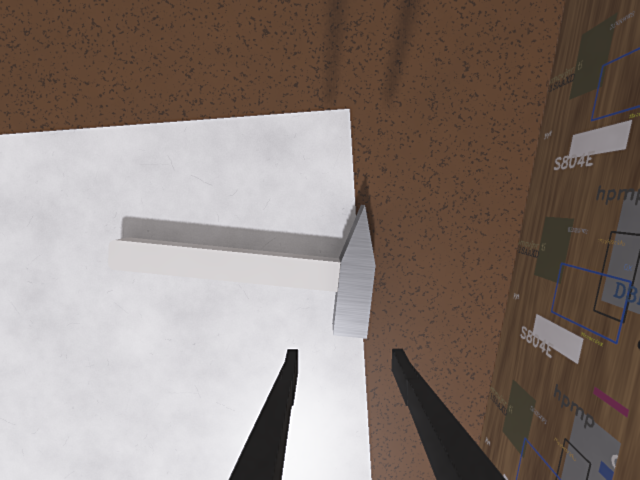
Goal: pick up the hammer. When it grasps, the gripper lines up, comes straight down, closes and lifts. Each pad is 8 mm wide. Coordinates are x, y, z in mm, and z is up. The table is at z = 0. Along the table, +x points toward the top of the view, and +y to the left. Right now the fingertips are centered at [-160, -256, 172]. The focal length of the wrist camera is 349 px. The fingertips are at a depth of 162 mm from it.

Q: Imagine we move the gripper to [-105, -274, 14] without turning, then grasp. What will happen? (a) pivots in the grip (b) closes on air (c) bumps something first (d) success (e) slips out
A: a

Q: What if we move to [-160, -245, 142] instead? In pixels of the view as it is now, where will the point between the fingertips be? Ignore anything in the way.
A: [321, 335]

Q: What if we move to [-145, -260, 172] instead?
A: [354, 329]

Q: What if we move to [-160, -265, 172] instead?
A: [364, 359]
